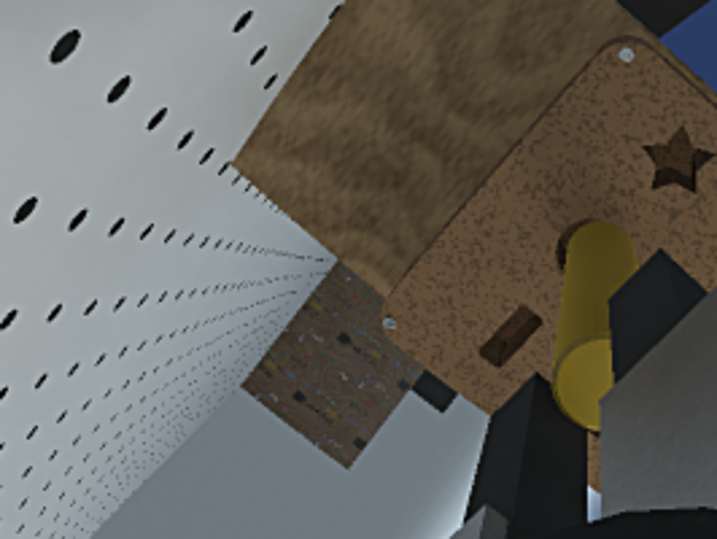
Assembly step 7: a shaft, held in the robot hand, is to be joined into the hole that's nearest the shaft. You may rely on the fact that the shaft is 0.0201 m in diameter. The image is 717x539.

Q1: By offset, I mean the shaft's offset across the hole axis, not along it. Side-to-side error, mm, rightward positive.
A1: 3 mm

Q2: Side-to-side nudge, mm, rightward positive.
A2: -3 mm

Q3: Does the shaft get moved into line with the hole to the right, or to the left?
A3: left

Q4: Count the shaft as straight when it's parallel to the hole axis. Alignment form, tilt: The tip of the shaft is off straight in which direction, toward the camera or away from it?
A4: The tip is off straight by 6° away from the camera.

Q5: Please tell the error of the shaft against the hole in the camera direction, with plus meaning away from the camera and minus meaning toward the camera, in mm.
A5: -1 mm
